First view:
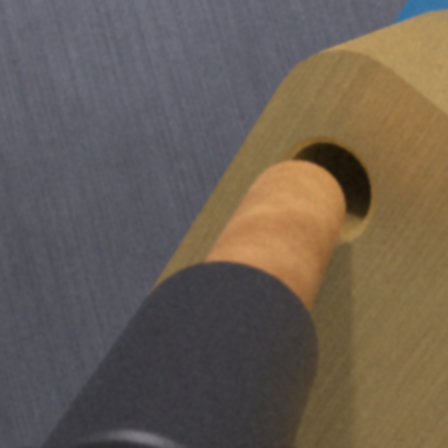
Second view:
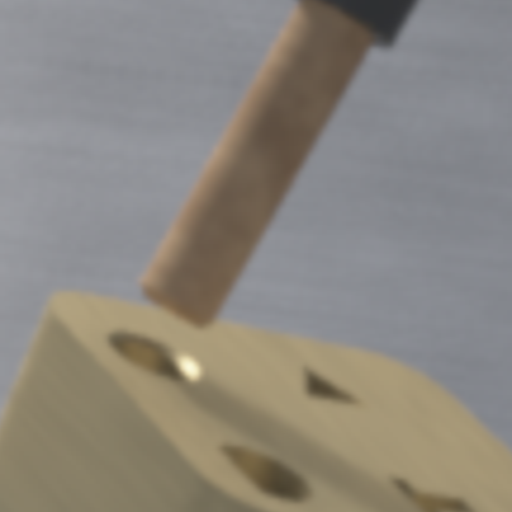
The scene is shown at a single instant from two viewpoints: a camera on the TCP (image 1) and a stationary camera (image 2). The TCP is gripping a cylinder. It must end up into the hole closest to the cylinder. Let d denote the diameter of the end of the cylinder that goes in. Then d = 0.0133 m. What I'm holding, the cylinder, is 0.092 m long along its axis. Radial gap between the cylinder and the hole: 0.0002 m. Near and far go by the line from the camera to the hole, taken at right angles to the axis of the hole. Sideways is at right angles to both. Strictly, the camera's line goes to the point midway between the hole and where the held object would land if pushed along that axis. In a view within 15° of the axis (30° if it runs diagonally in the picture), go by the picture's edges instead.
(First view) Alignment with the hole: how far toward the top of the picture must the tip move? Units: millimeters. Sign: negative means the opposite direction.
-0.1

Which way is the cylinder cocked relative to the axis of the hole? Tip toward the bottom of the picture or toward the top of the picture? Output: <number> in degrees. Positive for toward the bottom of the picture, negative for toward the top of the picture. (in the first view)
-10

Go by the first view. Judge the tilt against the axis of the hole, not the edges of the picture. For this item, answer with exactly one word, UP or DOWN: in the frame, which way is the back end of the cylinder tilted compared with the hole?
DOWN

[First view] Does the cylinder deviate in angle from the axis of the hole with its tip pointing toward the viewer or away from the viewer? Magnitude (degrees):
18° away

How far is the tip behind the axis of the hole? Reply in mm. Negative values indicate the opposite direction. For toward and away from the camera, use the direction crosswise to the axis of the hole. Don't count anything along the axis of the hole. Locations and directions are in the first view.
-0.1
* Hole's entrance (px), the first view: (324, 191)
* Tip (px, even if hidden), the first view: (297, 205)
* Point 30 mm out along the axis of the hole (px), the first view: (209, 255)
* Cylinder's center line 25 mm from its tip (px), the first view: (268, 264)
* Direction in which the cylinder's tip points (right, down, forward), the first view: [0.00, -0.16, 0.99]
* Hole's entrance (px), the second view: (153, 356)
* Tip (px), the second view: (171, 312)
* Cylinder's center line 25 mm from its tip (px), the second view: (251, 171)
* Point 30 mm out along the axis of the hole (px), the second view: (228, 184)
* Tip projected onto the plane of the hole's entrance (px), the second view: (152, 355)
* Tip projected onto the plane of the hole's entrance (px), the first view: (324, 190)

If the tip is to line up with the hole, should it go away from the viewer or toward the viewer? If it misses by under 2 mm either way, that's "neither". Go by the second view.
neither

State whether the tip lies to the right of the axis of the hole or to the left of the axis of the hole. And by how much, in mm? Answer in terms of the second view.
0.1 mm left

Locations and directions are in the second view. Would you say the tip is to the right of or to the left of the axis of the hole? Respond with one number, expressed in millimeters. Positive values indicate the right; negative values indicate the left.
-0.1
